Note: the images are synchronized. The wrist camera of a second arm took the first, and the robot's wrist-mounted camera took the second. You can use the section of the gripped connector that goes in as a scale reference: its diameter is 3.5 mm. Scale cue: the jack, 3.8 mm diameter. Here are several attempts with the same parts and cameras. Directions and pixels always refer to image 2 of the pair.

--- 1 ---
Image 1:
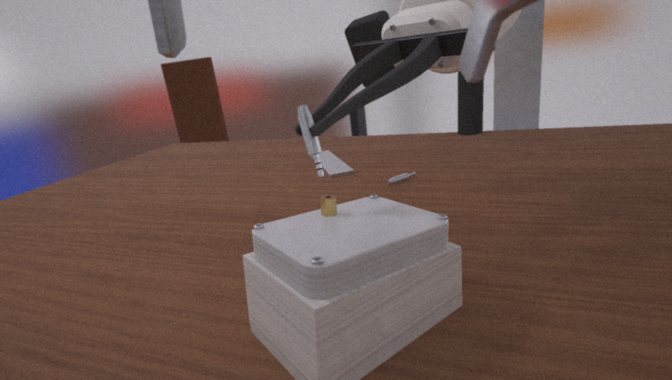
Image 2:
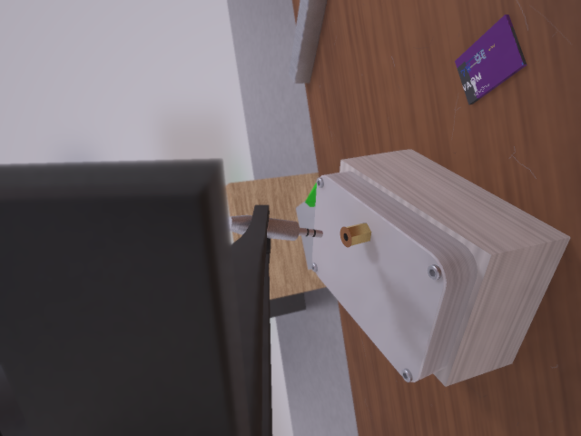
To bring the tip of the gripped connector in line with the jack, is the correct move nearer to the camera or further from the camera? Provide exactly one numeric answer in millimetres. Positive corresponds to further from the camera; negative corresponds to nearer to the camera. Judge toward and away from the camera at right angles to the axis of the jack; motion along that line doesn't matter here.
+0.9
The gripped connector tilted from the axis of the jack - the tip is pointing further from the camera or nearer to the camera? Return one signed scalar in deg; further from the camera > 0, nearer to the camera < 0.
+9
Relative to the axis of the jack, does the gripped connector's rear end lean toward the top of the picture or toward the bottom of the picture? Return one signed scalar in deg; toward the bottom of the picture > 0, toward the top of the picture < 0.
-17
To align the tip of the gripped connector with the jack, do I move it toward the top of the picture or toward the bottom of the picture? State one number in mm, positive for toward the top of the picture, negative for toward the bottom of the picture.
-3.9

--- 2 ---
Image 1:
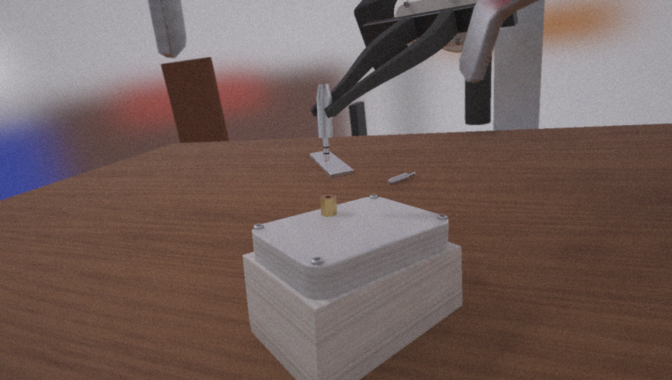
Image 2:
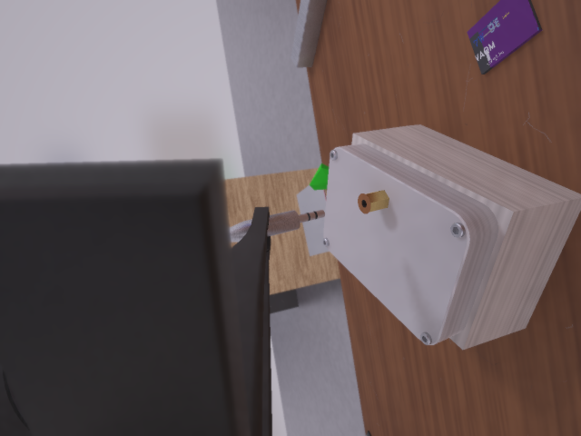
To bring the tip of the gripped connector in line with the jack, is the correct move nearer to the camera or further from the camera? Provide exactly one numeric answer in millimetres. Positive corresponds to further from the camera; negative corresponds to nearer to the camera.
0.0
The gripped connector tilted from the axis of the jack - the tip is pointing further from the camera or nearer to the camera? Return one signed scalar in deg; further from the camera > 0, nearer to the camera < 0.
0
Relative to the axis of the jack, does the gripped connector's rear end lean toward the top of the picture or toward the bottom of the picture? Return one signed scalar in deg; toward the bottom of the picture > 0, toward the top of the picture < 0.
0
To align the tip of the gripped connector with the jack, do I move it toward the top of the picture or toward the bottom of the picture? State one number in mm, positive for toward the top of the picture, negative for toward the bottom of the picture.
0.0

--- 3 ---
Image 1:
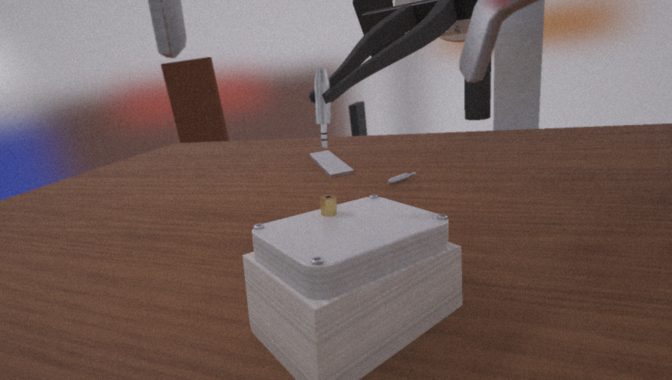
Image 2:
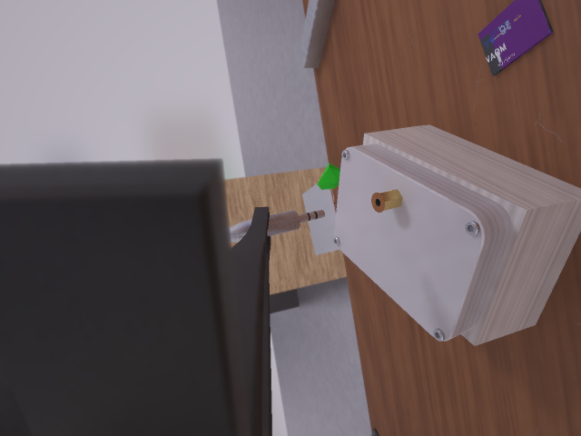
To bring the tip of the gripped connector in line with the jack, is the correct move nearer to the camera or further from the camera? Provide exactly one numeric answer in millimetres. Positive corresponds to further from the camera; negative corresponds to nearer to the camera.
+0.2
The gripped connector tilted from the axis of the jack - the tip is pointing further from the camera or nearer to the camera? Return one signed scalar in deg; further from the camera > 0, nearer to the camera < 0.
0
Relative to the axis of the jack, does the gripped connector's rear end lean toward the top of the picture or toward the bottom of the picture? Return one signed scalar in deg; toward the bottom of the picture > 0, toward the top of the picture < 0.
0
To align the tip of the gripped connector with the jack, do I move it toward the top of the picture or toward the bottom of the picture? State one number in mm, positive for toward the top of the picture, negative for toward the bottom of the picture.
-1.0

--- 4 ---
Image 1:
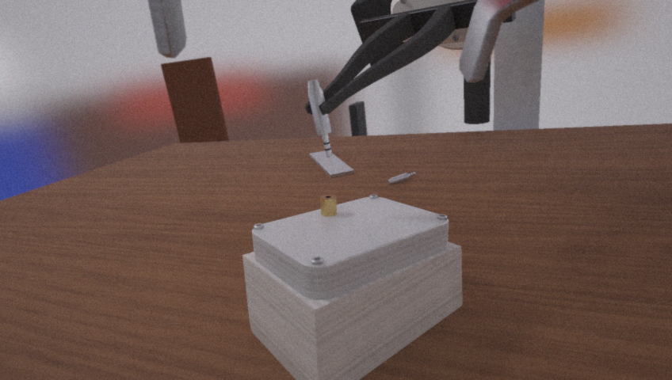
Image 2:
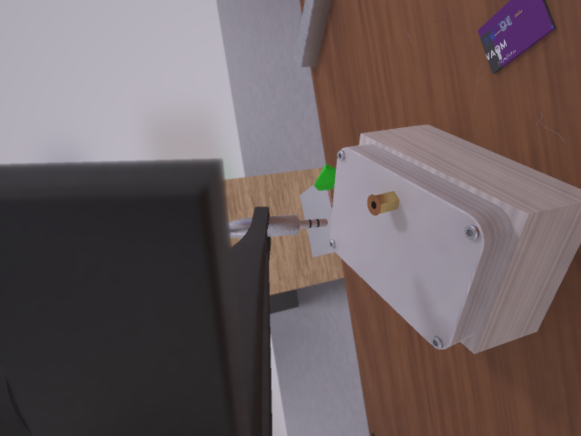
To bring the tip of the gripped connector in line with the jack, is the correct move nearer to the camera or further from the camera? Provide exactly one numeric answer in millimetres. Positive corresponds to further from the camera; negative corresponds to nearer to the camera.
-1.8
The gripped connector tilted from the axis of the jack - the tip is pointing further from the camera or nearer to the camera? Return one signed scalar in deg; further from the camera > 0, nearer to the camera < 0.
-5
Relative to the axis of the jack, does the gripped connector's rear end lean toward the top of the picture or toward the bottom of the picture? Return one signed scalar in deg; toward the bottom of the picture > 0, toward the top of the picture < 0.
-9
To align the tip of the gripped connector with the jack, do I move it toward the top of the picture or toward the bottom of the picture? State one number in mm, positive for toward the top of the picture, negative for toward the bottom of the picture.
+2.5

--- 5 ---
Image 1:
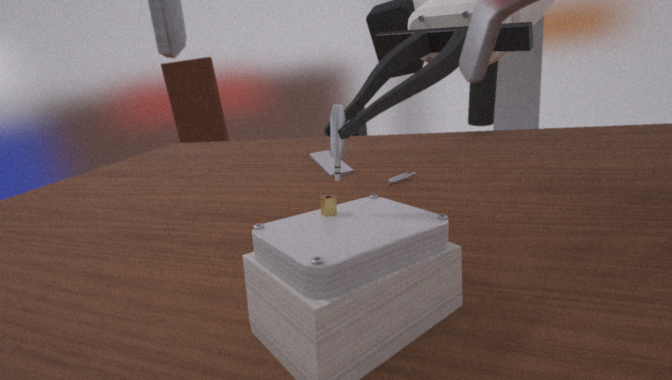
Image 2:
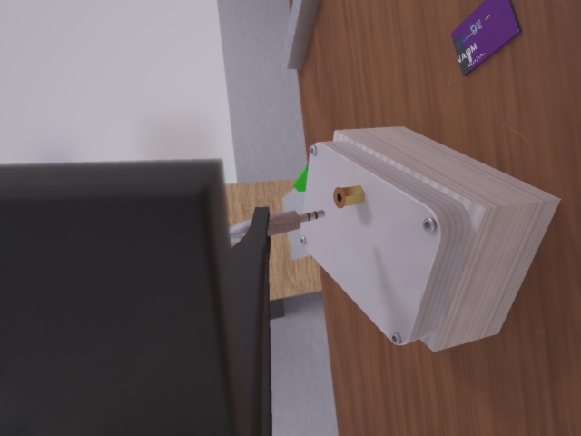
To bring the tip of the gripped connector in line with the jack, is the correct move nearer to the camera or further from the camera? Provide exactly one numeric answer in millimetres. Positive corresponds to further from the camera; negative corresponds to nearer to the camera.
+1.6
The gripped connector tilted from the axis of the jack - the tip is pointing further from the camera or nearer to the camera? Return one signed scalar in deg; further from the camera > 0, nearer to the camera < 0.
-1
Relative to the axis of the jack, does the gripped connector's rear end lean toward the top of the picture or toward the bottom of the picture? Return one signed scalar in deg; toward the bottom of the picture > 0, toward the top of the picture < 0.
+3
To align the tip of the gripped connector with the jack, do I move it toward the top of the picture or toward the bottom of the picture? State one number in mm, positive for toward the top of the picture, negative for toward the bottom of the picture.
+5.7
